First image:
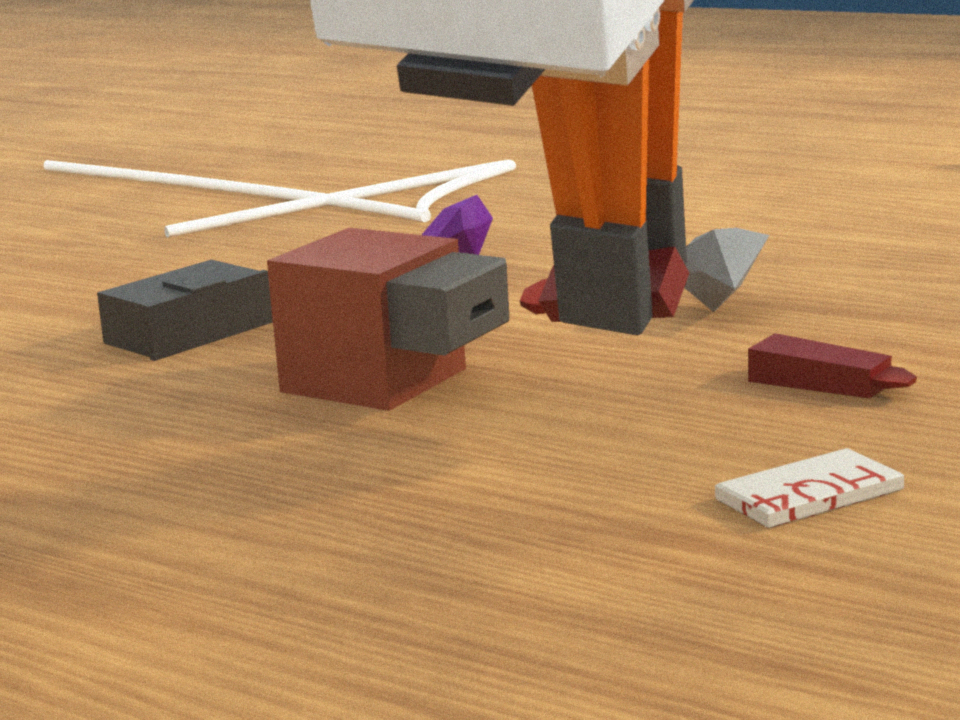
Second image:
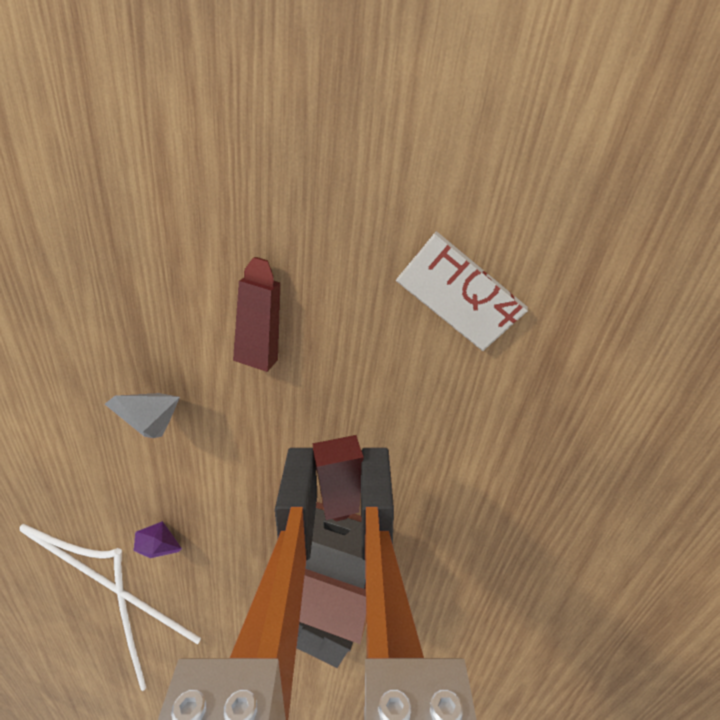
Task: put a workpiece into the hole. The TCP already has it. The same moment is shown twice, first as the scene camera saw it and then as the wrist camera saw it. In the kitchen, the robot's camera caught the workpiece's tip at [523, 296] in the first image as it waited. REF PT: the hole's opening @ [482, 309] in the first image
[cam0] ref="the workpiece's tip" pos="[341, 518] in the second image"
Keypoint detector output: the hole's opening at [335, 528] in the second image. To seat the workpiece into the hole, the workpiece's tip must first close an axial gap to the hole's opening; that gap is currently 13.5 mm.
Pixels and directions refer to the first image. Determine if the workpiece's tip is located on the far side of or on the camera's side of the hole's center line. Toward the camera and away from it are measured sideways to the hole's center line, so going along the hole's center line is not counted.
camera's side
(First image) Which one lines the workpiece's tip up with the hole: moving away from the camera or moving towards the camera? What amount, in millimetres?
5 mm away
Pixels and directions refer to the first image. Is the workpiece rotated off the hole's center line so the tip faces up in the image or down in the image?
down
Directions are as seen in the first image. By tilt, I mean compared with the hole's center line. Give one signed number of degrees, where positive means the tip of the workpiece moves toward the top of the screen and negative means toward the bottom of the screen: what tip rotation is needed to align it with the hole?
11
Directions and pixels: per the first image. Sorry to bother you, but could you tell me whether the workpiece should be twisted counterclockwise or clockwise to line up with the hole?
Clockwise
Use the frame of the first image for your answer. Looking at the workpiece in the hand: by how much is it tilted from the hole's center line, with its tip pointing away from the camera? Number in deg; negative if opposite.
+1
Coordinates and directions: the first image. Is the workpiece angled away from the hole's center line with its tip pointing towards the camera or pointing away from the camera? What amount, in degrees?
1° away
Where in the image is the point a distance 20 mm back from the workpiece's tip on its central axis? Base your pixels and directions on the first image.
[598, 289]
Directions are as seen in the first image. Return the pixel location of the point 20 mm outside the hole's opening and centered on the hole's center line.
[554, 318]
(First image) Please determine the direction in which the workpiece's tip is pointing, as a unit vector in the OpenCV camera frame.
[-0.84, 0.06, 0.55]
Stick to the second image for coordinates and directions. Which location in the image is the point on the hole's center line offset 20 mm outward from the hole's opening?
[339, 492]
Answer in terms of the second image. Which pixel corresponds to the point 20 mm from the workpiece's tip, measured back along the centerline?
[339, 486]
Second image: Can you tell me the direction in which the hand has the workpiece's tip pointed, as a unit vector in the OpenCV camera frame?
[0.00, 0.74, 0.67]
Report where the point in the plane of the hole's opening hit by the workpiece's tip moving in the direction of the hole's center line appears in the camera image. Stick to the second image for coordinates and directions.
[338, 543]
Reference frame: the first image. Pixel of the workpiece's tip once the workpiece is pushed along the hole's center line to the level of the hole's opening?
[474, 290]
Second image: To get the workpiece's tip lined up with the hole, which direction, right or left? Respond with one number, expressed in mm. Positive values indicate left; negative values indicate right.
+2
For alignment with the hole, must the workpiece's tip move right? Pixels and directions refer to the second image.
no
